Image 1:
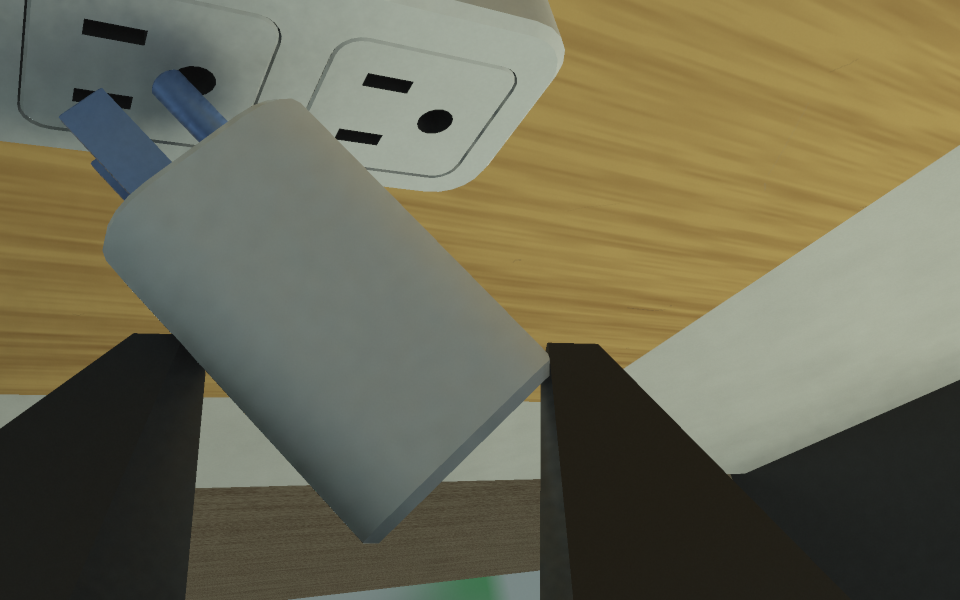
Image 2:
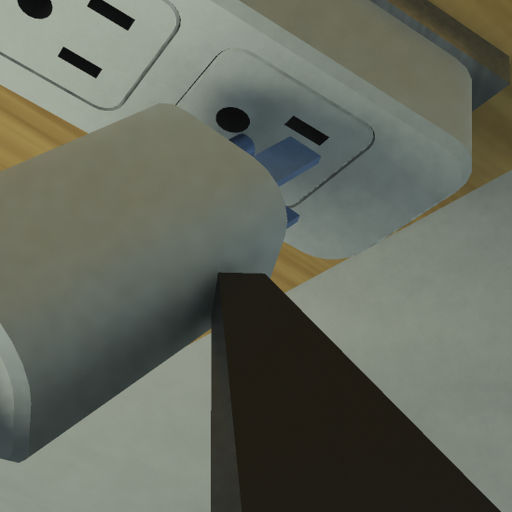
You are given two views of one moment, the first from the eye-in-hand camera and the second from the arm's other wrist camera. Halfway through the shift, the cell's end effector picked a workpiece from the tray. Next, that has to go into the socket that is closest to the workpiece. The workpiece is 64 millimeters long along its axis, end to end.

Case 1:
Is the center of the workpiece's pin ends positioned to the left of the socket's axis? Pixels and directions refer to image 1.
Yes
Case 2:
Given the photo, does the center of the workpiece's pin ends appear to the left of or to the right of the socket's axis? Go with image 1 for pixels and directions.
Left
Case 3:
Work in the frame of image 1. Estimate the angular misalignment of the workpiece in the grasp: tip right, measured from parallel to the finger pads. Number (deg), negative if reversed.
-45
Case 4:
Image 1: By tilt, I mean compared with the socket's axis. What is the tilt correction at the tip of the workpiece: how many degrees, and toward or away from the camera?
3° away from the camera
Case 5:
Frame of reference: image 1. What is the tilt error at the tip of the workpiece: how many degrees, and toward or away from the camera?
3° toward the camera
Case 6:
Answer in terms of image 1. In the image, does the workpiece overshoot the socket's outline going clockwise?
No.
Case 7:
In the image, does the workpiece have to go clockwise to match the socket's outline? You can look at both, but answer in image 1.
Yes.
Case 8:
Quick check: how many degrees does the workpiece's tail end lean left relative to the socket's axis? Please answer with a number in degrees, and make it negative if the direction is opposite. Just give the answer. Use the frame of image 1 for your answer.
-35
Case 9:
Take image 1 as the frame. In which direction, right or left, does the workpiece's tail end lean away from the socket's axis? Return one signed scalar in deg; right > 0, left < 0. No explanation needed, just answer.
35
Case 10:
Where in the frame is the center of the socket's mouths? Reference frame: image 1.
(149, 73)
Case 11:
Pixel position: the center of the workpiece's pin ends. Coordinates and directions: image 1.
(128, 105)
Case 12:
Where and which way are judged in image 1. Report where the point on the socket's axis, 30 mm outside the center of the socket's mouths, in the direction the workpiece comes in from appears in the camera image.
(160, 260)
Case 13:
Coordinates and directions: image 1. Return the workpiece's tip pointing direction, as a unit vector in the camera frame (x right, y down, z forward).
[-0.70, -0.71, 0.12]
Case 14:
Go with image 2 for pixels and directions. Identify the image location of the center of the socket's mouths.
(260, 136)
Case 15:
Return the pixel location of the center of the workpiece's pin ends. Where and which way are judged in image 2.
(272, 163)
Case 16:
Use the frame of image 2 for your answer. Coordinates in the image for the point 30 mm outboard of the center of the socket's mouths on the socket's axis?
(229, 274)
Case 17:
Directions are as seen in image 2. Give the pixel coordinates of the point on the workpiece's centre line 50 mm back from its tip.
(36, 295)
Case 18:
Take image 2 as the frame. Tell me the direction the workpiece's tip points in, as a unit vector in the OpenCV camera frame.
[0.71, -0.40, 0.58]
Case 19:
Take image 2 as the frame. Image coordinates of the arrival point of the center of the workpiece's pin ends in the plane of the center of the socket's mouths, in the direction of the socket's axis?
(276, 141)
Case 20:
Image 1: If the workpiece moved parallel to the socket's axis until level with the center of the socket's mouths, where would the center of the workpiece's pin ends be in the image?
(127, 75)
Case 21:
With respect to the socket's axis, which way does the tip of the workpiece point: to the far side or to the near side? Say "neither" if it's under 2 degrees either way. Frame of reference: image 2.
Far side
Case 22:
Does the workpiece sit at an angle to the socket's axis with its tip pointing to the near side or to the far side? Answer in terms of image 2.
Far side
